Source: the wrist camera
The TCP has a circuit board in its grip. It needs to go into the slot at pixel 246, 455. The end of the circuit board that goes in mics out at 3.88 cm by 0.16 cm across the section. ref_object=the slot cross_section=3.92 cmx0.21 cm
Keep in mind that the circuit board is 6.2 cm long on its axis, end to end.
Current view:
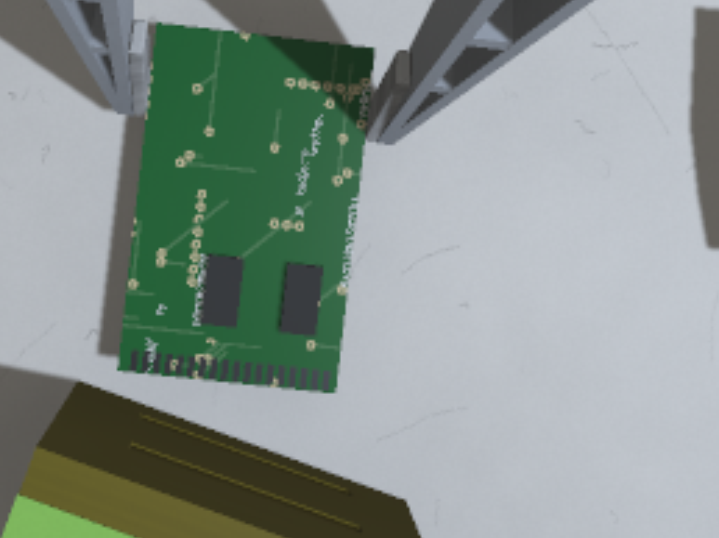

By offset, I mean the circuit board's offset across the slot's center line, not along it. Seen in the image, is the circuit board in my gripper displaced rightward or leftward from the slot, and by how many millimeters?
Leftward, 7.7 mm

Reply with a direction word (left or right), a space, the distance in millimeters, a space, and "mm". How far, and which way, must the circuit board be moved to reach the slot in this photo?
right 7.7 mm

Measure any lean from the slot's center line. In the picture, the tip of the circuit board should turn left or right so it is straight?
left
